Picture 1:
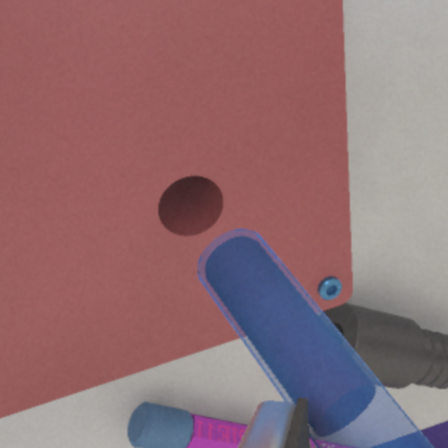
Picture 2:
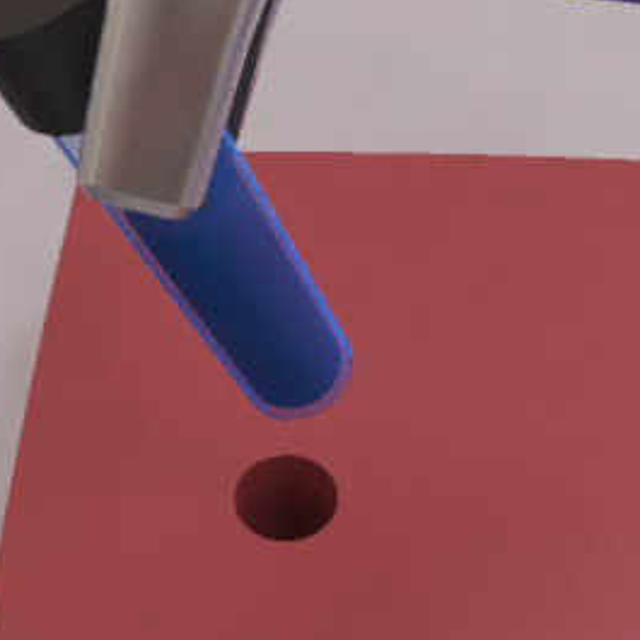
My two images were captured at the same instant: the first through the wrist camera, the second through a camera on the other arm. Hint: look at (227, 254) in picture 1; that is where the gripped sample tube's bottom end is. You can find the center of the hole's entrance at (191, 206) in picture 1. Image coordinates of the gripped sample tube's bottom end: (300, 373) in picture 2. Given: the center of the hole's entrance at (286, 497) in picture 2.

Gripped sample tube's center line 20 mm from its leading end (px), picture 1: (304, 355)
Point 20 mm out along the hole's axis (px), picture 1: (228, 263)
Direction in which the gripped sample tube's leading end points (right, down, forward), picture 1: [-0.58, -0.61, 0.54]
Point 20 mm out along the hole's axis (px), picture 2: (279, 379)
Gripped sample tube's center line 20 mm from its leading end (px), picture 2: (222, 255)
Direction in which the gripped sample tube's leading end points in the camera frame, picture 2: [0.25, 0.46, 0.85]
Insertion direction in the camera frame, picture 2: [-0.04, 0.63, 0.78]
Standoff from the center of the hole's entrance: 20.7 mm
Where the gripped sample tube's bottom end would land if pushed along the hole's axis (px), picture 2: (304, 496)
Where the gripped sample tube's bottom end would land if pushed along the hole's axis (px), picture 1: (189, 196)
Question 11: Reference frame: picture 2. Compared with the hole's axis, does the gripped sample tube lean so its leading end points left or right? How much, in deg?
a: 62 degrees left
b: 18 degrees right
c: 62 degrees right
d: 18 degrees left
b
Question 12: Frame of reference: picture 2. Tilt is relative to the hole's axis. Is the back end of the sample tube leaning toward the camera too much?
Yes
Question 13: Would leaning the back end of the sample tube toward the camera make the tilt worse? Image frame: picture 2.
Yes
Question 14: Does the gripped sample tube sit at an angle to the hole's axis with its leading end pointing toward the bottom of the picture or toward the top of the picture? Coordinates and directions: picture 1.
Up
